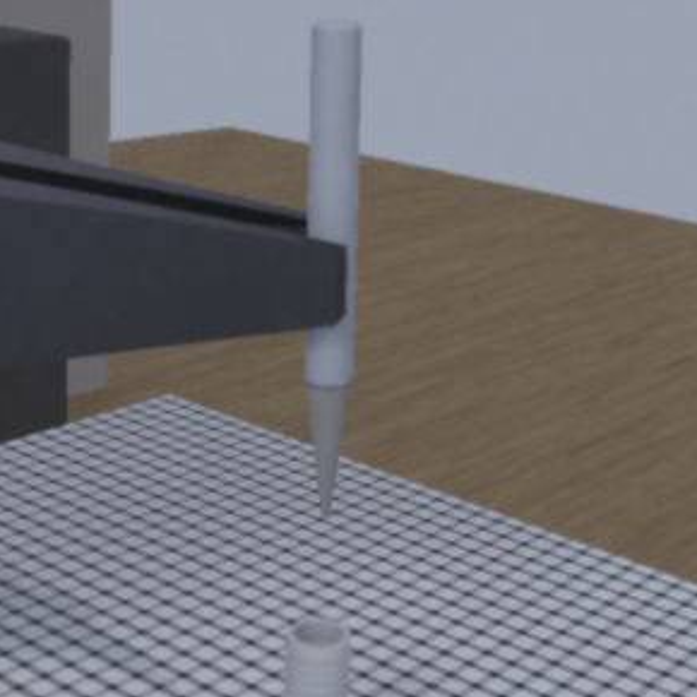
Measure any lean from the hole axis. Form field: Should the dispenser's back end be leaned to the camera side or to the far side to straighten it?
The back end should be leaned 3° to the far side.
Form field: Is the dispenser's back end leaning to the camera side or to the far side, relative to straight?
The back end leans 3° to the camera side.
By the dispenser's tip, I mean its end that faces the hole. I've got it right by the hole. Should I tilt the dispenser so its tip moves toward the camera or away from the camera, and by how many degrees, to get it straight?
Tip toward the camera, 3°
